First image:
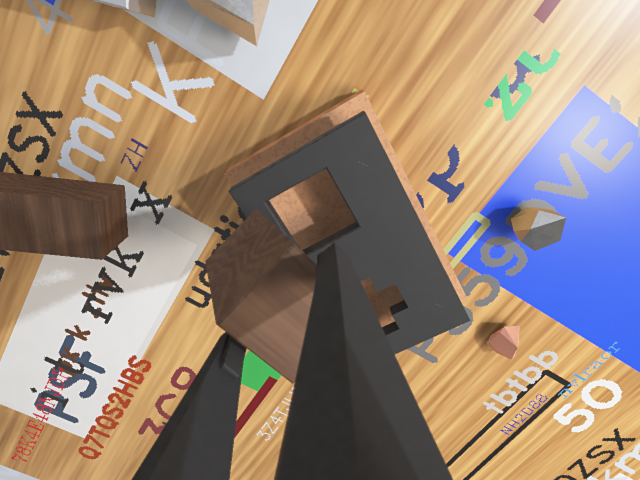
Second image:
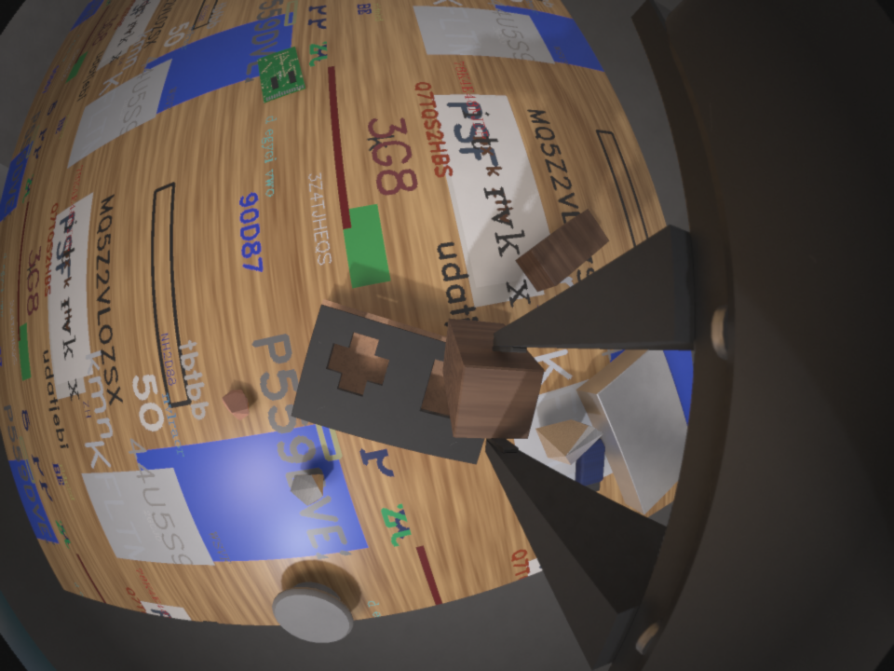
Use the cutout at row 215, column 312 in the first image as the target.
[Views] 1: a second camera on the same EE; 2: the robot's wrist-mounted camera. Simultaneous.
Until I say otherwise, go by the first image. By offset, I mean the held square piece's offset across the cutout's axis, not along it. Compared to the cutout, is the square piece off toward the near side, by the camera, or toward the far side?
Toward the far side, 16 mm.

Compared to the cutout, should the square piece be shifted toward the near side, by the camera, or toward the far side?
Toward the near side, 16 mm.

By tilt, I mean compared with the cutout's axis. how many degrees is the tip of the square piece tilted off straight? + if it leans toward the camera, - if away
-13°

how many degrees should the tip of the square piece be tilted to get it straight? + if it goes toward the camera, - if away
+13°

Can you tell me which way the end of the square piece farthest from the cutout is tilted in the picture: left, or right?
Right

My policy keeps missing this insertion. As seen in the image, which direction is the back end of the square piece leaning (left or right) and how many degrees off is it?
Right, 15 degrees

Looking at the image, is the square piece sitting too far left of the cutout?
Yes

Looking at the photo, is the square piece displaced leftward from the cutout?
Yes

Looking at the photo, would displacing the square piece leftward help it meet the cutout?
No

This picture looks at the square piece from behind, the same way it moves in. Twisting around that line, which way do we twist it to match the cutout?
Clockwise.

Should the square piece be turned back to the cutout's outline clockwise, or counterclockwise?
clockwise
